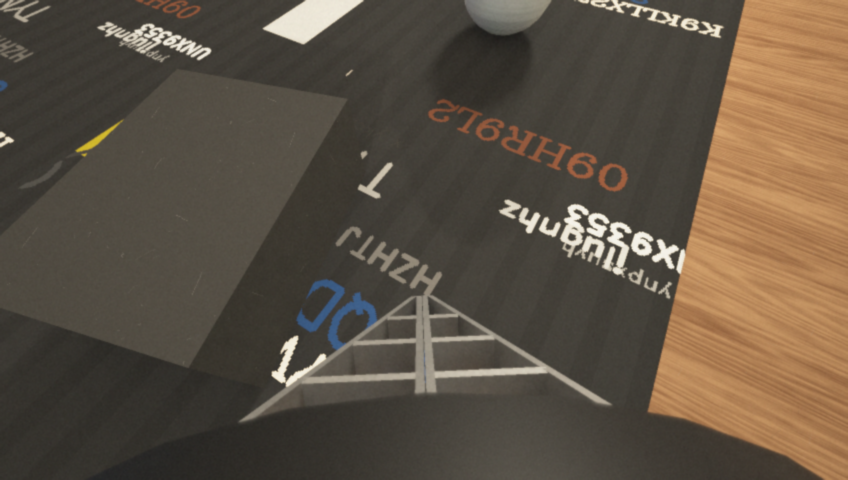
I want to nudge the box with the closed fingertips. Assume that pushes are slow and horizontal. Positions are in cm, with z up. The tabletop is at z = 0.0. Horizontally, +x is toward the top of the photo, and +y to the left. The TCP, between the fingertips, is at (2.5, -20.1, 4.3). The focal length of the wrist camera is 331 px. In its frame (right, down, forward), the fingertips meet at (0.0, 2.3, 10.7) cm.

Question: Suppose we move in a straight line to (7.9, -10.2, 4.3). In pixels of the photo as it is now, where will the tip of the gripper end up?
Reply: (180, 182)

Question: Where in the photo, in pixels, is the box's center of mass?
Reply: (216, 214)

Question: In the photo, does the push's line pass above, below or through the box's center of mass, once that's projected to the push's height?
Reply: Through it

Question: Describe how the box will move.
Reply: It slides along with almost no turn.

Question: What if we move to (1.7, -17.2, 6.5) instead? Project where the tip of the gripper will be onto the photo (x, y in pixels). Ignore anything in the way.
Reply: (304, 313)

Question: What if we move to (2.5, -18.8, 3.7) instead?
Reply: (382, 316)

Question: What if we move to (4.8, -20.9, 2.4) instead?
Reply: (441, 270)

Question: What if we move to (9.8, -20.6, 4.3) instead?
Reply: (433, 147)
